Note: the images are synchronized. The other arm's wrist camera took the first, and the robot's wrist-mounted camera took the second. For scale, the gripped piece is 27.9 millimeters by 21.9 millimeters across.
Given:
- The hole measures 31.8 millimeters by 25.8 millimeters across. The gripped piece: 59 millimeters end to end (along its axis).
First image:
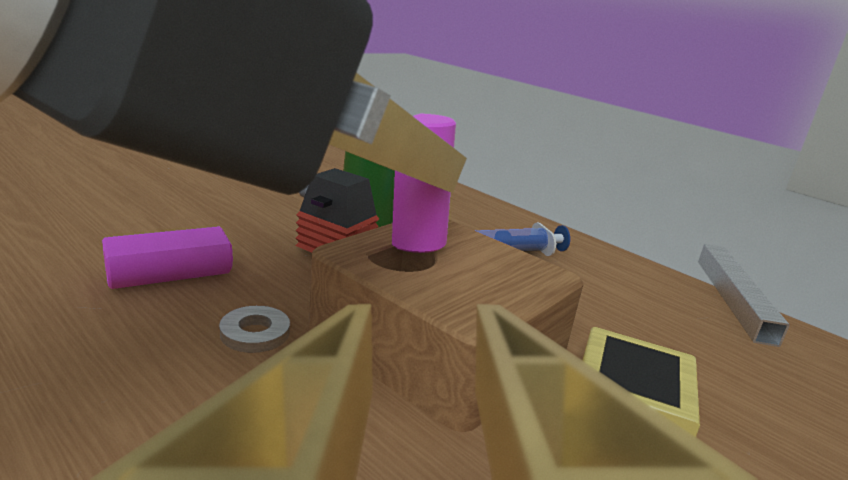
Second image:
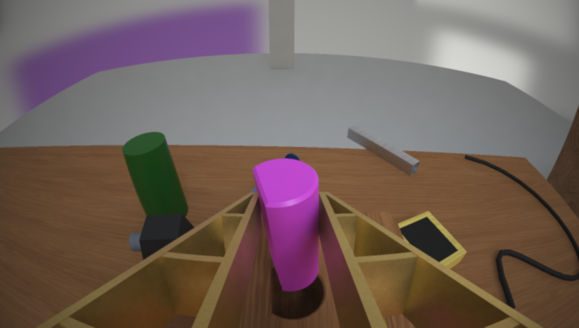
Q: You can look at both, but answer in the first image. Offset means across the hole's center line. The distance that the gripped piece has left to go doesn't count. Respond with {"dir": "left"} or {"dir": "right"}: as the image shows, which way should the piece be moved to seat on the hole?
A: {"dir": "left"}
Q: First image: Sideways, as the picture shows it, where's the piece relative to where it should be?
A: Too far right
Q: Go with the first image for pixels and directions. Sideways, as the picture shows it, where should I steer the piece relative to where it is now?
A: Further left
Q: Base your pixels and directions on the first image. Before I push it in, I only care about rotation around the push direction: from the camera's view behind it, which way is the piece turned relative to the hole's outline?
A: Counterclockwise
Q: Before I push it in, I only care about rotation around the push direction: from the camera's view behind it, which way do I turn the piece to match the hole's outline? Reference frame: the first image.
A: Clockwise
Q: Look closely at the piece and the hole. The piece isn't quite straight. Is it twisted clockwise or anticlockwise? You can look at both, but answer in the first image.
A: anticlockwise
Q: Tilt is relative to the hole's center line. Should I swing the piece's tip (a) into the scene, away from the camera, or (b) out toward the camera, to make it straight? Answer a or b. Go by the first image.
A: a
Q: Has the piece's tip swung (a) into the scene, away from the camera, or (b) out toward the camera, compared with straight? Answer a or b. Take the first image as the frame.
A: b
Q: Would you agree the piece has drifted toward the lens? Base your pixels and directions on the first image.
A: No
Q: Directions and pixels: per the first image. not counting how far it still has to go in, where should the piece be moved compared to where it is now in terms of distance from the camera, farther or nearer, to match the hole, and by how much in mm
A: nearer, 8.4 mm
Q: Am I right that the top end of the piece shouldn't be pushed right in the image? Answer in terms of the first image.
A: No
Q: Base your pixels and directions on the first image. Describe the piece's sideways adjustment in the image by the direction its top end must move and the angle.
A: Right, 3°
